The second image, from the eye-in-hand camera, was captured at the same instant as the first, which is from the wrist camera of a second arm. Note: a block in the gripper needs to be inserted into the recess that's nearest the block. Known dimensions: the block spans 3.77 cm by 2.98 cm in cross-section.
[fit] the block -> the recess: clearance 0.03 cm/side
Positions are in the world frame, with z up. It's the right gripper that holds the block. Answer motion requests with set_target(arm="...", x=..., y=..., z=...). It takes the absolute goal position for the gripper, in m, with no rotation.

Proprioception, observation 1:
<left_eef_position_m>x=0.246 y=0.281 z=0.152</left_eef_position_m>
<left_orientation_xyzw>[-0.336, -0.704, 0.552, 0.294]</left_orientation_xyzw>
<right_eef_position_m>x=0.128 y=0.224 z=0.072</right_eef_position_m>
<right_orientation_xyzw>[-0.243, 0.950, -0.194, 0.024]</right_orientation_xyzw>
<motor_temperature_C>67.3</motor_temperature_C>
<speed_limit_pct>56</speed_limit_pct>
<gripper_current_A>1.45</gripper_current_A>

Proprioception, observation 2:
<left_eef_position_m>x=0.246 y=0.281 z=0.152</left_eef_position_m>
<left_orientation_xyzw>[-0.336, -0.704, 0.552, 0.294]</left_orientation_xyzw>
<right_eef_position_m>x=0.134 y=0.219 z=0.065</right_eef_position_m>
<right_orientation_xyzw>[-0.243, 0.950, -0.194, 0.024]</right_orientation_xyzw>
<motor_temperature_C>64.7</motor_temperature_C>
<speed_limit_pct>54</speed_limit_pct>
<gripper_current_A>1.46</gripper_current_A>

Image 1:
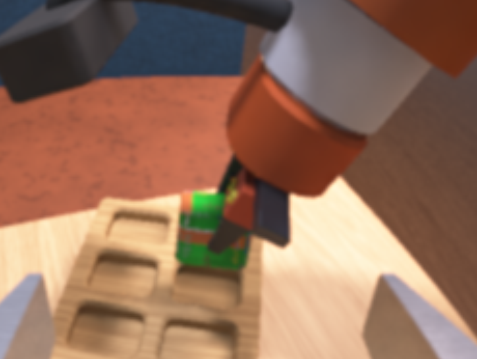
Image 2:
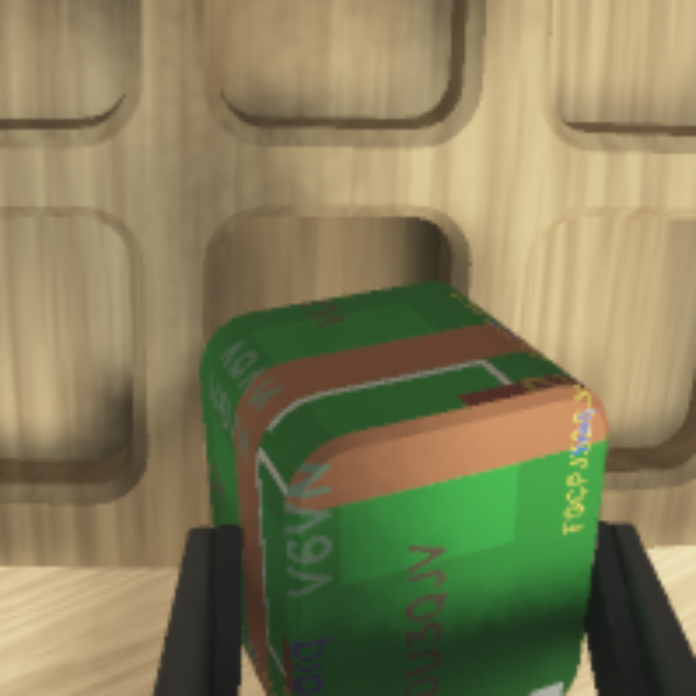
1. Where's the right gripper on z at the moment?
0.065 m

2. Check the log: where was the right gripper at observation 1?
x=0.128 y=0.224 z=0.072
